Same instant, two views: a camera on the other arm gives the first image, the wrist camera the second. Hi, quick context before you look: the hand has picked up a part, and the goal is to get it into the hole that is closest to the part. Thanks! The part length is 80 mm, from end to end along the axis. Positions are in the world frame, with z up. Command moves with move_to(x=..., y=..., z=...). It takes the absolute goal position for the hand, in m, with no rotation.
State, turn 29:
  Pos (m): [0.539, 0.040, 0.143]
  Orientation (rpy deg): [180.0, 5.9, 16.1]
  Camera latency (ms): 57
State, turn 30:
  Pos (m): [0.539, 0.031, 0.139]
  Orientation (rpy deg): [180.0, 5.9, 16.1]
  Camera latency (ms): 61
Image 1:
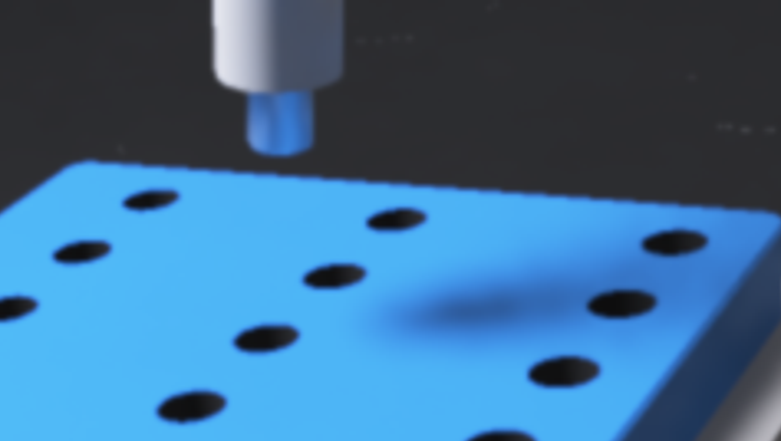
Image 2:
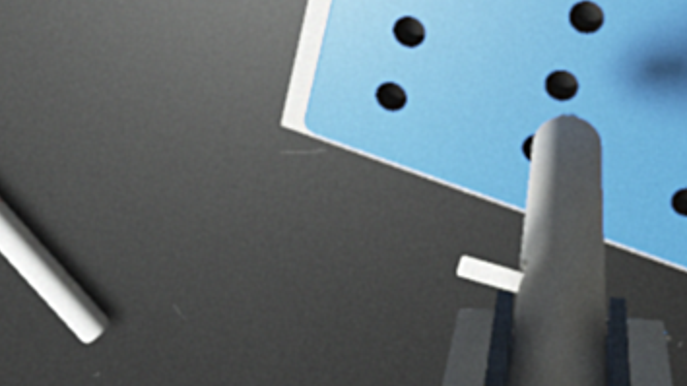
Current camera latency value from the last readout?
61 ms
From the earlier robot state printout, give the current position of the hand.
[0.539, 0.031, 0.139]
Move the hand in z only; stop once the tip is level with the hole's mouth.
move_to(x=0.539, y=0.031, z=0.121)
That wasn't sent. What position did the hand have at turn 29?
[0.539, 0.040, 0.143]
